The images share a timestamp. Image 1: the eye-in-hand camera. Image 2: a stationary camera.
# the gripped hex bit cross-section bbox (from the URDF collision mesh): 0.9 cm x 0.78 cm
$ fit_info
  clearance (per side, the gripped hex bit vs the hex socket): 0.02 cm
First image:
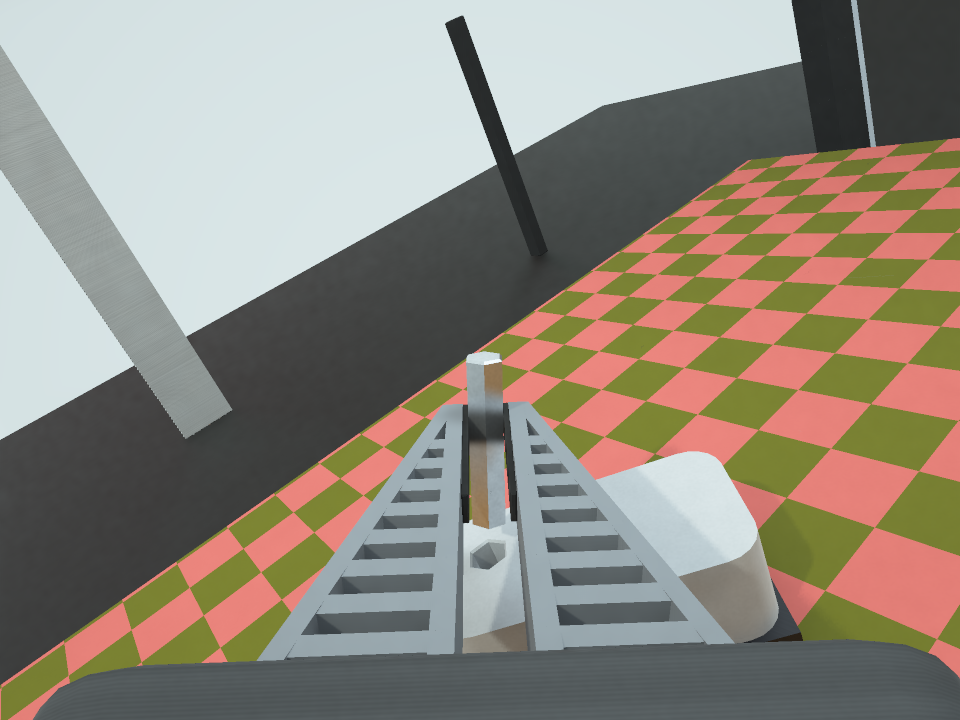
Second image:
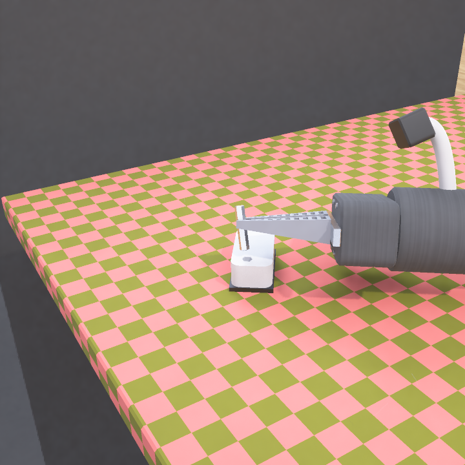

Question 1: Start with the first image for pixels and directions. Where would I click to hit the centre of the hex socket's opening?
[487, 553]

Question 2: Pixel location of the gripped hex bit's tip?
[489, 520]

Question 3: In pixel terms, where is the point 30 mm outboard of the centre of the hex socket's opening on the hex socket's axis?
[438, 456]

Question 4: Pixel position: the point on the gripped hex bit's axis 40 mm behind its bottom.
[484, 360]

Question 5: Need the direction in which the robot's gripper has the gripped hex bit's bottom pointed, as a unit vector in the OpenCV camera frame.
[0.03, 0.95, 0.30]

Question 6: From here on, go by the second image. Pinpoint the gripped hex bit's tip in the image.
[244, 250]

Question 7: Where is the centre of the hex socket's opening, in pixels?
[247, 258]

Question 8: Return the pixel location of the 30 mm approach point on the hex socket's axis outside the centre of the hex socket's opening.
[247, 229]

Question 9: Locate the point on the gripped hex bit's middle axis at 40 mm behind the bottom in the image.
[239, 206]

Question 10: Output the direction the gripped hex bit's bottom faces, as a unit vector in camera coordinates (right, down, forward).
[0.13, 0.98, 0.13]

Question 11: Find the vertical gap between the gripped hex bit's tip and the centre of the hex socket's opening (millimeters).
7.2 mm

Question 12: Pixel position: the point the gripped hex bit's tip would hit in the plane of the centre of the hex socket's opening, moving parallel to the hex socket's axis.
[244, 256]

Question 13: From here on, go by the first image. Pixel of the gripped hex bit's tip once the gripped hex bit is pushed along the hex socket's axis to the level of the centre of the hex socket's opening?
[499, 543]

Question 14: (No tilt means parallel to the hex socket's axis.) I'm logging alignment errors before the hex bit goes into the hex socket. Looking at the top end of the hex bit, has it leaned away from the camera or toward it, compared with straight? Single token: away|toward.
away

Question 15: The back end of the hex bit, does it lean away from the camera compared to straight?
Yes

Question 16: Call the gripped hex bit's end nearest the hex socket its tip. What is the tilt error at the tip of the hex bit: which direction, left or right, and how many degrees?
Left, 21°

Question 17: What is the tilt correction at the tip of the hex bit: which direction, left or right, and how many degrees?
Right, 21°

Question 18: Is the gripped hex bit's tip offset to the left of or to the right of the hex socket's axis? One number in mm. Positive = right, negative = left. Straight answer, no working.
+3.7

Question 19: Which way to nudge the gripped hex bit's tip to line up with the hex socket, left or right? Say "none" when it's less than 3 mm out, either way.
Left

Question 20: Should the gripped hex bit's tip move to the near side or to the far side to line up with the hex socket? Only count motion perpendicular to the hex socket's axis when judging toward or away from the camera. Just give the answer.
Near side

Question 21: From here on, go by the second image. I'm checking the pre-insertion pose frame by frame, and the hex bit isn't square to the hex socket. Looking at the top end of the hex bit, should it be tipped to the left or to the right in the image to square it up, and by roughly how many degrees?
To the right, about 7°

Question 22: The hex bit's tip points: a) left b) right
b

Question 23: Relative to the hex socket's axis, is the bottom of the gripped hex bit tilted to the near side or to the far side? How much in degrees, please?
Near side, 20°

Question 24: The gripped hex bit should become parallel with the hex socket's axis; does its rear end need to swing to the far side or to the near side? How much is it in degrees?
Near side, 20°
